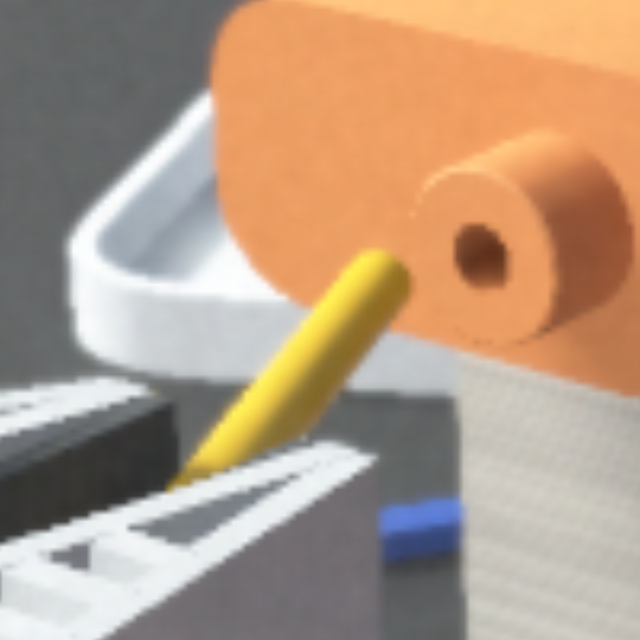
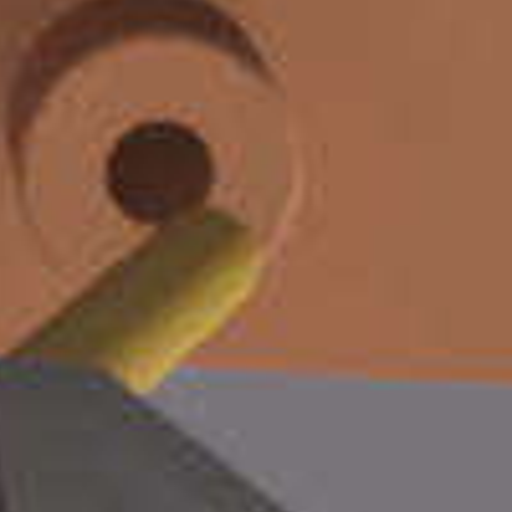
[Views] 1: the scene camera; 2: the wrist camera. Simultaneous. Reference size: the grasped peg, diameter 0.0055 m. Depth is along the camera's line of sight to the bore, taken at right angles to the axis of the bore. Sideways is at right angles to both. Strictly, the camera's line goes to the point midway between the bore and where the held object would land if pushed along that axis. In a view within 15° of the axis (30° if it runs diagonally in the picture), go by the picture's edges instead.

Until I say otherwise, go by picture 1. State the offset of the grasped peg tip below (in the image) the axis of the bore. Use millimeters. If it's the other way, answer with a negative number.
-1.7

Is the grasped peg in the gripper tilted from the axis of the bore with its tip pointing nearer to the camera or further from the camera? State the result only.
further

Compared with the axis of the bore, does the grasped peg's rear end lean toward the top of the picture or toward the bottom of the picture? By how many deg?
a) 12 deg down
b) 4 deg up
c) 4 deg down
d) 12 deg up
a

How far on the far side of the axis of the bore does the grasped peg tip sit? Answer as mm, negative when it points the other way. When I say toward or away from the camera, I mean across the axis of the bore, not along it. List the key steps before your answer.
Picture 1: tip at x=380, y=283, bore at x=481, y=258
Picture 2: tip at x=207, y=257, bore at x=159, y=173
Let g be the gap along the axis, d the offset away from picture 1's camera, and s the offset downward in picture 1
s ≈ -1.7 mm
In picture 1 it looks 8.2 mm out along the axis: 0.7 g + 0.71 d = 8.2
In picture 2 it looks 0.9 mm across the axis (right is positive): 0.99 d - 0.14 s = 0.9
Solving: g = 11.0 mm, d = 0.7 mm
Answer: 0.7
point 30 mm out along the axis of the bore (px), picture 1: x=232, y=375
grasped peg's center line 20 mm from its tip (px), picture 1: x=307, y=375
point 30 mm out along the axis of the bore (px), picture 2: x=223, y=367
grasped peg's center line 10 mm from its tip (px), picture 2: x=142, y=315
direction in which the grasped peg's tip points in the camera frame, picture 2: [0.36, -0.07, 0.93]
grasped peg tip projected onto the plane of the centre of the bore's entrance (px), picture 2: x=184, y=193
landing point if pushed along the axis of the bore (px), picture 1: x=467, y=242
